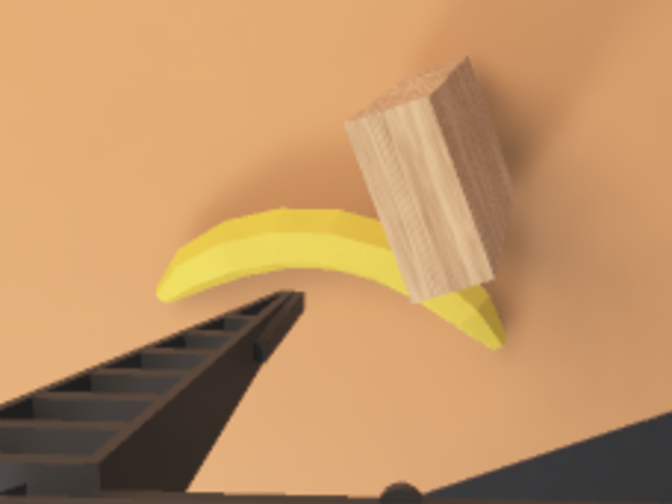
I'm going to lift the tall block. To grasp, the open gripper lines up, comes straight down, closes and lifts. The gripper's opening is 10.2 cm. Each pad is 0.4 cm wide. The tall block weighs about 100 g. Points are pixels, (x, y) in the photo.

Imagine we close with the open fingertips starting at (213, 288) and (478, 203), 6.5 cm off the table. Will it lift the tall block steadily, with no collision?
No
